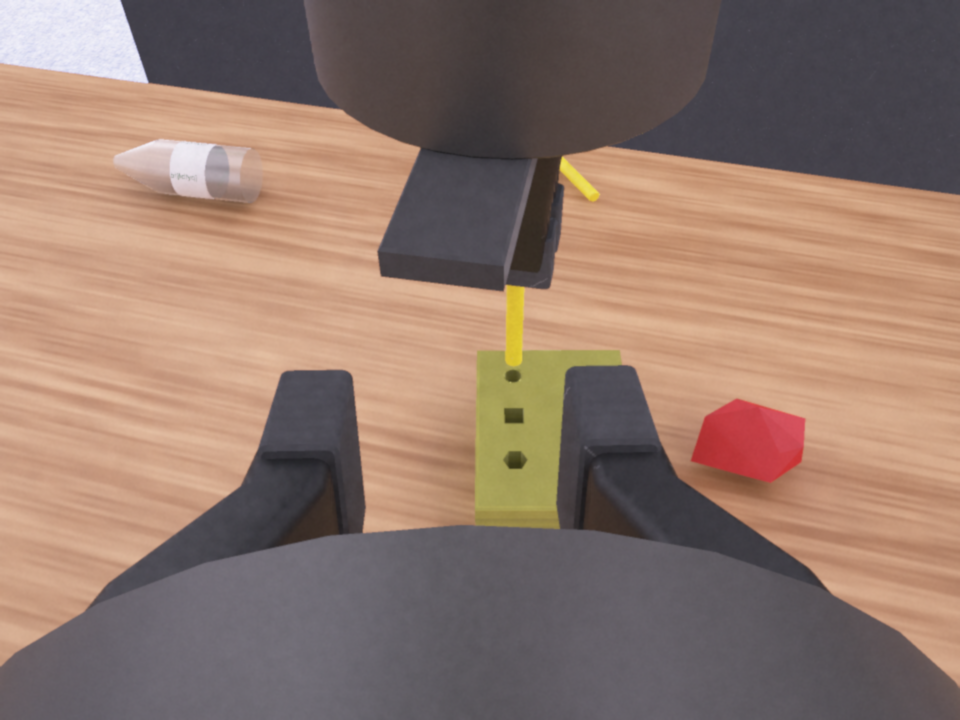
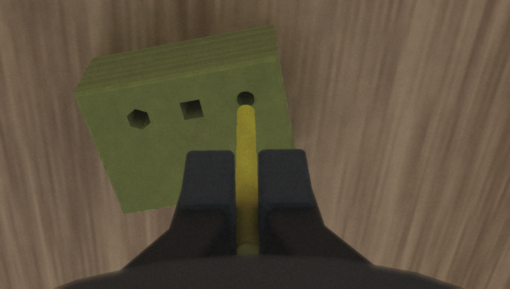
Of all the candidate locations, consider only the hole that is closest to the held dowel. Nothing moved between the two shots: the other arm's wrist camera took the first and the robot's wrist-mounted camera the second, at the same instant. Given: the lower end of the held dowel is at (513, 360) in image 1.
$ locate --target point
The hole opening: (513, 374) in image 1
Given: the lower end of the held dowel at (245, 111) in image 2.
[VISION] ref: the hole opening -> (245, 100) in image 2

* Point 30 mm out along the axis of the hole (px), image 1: (514, 297)
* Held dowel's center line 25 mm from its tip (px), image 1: (515, 294)
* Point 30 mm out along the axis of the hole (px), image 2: (246, 167)
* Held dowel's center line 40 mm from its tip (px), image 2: (247, 216)
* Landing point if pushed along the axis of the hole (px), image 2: (245, 100)
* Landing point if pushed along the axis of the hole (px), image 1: (513, 375)
